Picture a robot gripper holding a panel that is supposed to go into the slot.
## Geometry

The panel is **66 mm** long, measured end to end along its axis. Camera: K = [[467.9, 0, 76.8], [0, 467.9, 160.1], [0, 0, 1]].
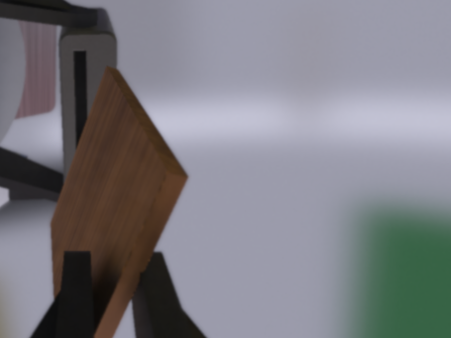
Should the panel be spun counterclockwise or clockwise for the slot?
Counterclockwise
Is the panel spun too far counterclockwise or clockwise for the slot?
Clockwise
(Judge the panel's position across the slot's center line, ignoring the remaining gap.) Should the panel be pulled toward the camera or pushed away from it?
pushed
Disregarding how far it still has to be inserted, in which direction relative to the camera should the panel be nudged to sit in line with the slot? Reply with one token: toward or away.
away
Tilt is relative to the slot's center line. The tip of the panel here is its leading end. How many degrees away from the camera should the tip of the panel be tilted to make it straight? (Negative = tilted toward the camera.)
-2°
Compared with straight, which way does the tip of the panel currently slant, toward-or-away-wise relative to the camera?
Away from the camera
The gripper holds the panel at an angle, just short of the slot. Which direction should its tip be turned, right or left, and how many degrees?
Right, 5 degrees
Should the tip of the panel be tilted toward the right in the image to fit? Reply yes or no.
yes
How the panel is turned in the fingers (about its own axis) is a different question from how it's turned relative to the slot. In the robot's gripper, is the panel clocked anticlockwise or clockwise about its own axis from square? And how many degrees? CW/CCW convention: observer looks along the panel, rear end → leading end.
clockwise, 19°
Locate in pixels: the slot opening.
[81, 125]
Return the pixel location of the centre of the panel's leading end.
[81, 151]
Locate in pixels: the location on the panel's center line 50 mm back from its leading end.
[103, 252]
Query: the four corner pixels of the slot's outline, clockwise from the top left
[73, 50], [86, 50], [88, 190], [77, 190]
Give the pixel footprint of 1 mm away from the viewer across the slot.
2.7
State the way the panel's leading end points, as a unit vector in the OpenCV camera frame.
[-0.08, -0.41, 0.91]
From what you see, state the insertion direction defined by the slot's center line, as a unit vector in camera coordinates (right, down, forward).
[0.01, -0.44, 0.90]
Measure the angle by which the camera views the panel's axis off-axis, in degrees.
24°
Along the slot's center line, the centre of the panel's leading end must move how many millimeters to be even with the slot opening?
28.6 mm
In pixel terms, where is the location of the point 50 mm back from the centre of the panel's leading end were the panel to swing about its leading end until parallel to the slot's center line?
[82, 258]
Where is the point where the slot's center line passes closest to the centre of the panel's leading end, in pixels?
[81, 161]
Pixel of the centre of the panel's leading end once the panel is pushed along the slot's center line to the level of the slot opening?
[81, 116]
